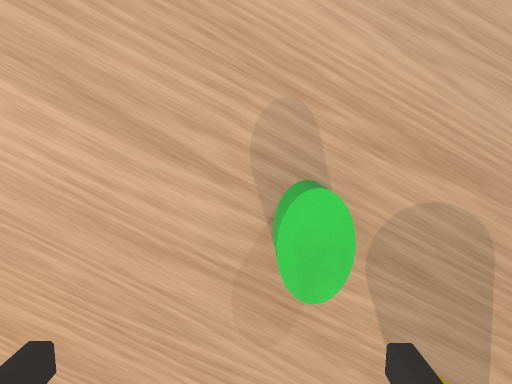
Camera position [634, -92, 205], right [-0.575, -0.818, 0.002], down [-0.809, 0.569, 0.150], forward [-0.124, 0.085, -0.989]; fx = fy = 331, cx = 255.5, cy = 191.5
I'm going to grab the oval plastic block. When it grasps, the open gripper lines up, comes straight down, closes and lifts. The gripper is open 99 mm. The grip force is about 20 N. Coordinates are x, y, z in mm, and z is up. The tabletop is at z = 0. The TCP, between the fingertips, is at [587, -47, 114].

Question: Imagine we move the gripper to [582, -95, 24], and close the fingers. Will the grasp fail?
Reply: No.
